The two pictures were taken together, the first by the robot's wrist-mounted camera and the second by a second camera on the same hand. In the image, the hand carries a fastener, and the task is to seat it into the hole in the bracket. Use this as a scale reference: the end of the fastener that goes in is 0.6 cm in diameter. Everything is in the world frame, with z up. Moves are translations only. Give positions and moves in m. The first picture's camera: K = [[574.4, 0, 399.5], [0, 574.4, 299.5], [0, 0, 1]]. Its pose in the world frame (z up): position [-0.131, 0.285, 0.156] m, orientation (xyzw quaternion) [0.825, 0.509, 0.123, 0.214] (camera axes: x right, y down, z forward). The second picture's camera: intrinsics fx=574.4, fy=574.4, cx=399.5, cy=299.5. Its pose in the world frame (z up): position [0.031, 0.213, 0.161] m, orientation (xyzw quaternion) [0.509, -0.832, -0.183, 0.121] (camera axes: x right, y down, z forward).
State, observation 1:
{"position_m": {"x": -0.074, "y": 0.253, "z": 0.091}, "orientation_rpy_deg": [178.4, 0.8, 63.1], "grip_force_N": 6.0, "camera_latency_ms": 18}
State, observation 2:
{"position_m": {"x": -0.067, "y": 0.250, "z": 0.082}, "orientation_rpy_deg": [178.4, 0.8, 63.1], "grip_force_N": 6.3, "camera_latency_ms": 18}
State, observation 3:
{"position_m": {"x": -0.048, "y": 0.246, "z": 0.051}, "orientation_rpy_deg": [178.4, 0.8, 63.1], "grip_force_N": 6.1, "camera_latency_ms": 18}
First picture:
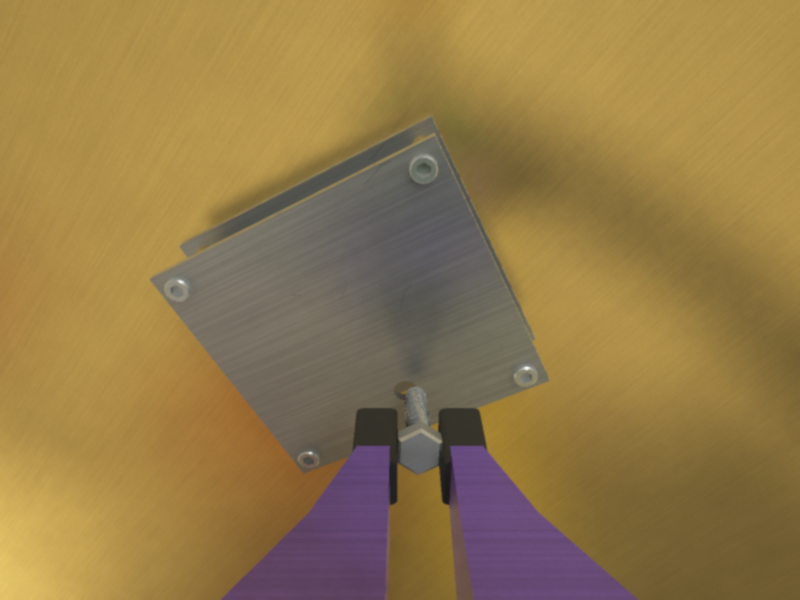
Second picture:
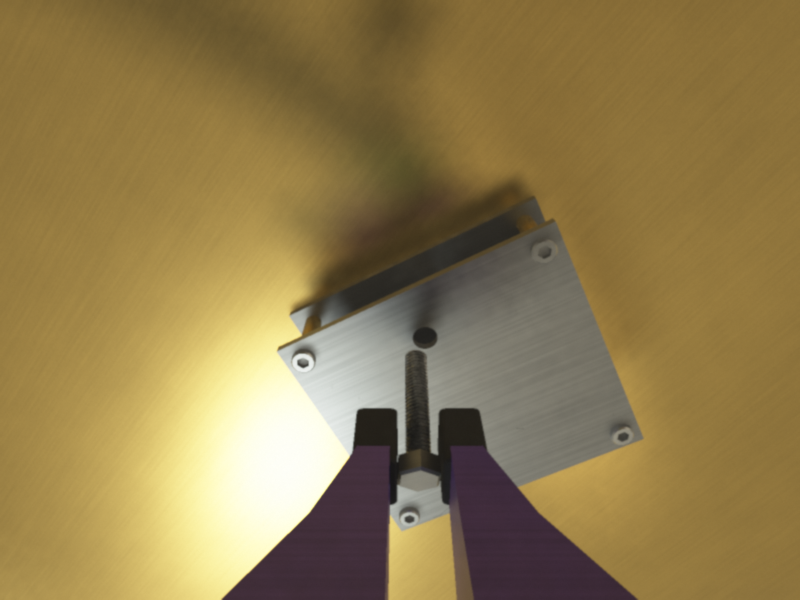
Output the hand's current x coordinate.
-0.048

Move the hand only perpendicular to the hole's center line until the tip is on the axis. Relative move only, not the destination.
{"x": 0.001, "y": -0.003, "z": 0.000}

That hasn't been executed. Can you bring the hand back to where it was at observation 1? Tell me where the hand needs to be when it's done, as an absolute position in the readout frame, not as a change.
{"x": -0.074, "y": 0.253, "z": 0.091}

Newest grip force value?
6.1 N
